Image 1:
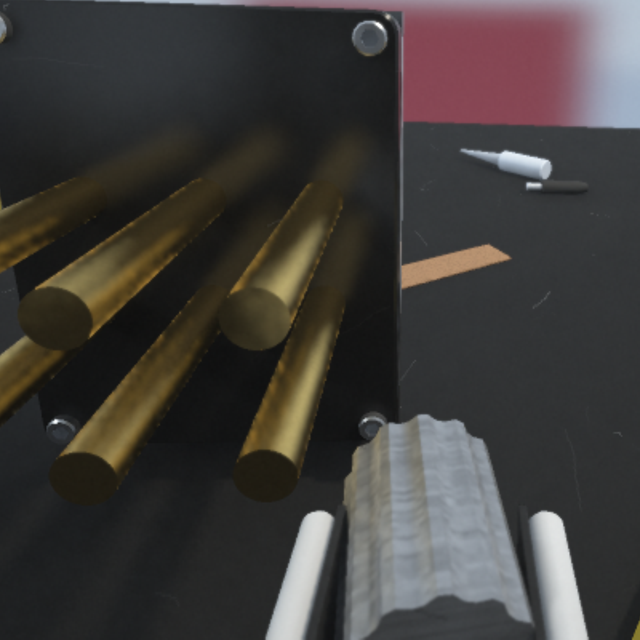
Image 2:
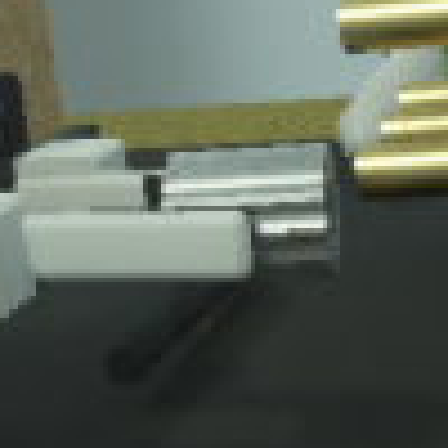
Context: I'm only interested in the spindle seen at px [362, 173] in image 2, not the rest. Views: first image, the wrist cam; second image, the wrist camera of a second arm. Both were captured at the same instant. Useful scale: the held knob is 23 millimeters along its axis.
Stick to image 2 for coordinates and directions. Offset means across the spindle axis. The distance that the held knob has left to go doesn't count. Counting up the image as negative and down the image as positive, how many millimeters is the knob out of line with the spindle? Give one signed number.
+5.3 mm

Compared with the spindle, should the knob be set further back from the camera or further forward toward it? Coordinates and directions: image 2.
Further back

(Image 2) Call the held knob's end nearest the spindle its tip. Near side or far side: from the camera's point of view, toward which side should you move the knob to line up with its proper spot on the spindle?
Far side

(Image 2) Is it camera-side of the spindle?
Yes.

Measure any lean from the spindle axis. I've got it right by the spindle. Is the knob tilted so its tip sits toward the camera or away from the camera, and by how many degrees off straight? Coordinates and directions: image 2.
Tip away from the camera, 5°
